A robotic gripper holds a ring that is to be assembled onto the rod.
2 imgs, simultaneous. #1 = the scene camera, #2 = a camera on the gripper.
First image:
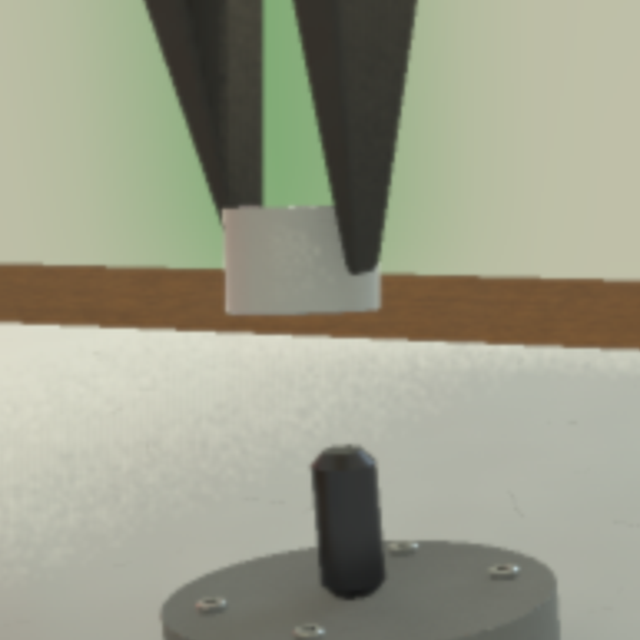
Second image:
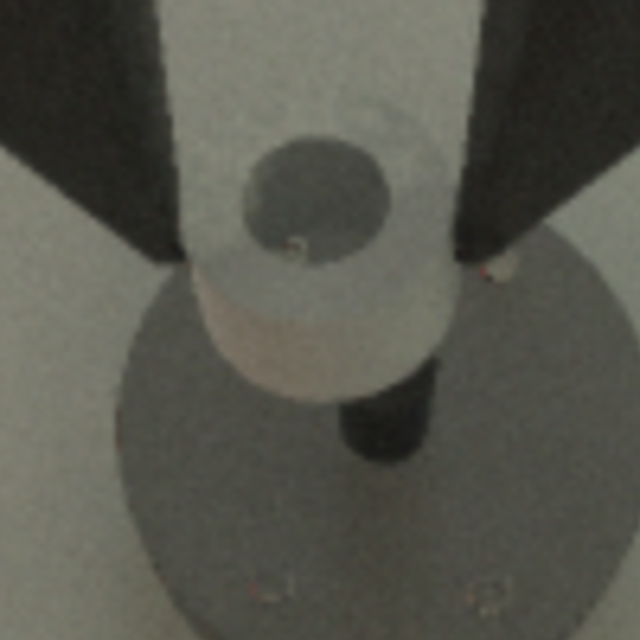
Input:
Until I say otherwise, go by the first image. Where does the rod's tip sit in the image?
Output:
[342, 449]
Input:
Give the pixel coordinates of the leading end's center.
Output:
[303, 310]
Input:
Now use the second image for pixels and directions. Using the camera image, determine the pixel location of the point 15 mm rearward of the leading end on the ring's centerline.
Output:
[315, 202]
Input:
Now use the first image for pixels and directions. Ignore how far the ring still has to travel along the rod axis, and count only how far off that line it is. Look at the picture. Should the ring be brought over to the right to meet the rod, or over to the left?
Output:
right
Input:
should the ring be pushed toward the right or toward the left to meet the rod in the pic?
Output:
toward the right
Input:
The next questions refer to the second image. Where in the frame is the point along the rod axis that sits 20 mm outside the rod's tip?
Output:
[392, 286]
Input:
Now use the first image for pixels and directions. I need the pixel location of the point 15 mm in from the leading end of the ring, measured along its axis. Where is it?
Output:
[300, 209]
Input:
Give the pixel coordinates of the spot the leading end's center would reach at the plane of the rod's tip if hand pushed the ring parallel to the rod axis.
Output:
[315, 446]
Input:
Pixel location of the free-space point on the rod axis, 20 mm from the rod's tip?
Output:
[331, 318]
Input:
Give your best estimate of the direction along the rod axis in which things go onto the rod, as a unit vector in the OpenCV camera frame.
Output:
[0.08, 0.97, 0.24]
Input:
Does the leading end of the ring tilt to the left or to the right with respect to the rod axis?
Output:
left
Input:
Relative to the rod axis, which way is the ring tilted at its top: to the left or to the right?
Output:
right
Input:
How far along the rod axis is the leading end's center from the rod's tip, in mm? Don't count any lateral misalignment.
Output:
21 mm
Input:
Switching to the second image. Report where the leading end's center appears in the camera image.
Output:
[328, 287]
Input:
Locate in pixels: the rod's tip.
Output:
[388, 358]
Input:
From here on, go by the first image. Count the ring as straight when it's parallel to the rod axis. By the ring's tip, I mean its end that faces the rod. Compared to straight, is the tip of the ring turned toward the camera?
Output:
Yes
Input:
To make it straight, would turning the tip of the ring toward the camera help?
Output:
No
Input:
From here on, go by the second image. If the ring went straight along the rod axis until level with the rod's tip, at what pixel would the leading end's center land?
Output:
[330, 362]
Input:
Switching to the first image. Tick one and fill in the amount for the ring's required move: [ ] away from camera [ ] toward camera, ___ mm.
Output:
Toward camera, 4 mm
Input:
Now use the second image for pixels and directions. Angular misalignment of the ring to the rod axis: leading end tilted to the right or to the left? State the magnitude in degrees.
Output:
right, 4°
